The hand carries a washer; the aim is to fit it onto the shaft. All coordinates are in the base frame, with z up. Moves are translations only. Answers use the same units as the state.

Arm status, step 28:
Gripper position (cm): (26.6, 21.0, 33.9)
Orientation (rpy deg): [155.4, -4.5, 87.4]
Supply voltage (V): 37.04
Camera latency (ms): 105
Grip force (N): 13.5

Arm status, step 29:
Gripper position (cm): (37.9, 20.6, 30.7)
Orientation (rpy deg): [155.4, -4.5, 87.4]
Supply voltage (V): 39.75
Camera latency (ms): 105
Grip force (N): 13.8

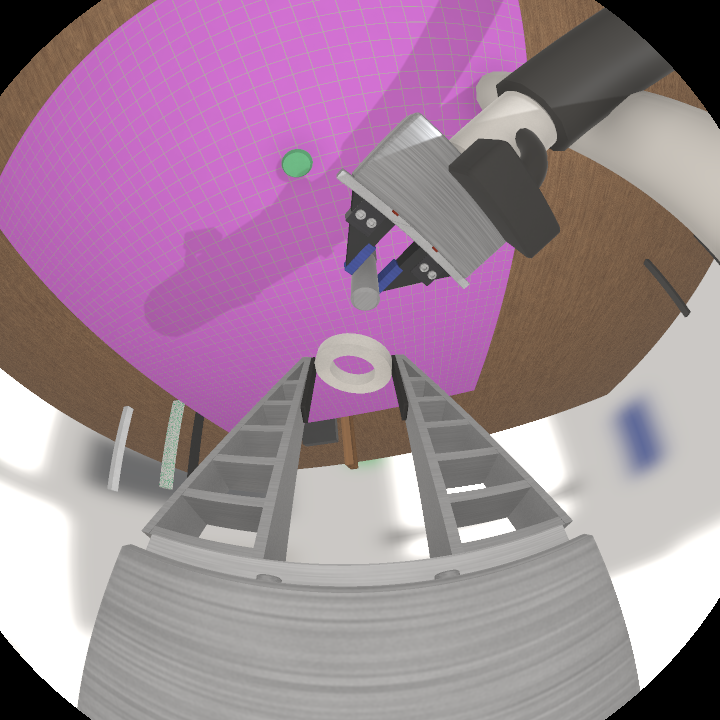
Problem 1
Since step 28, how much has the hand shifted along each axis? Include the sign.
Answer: (11.3, -0.4, -3.2)
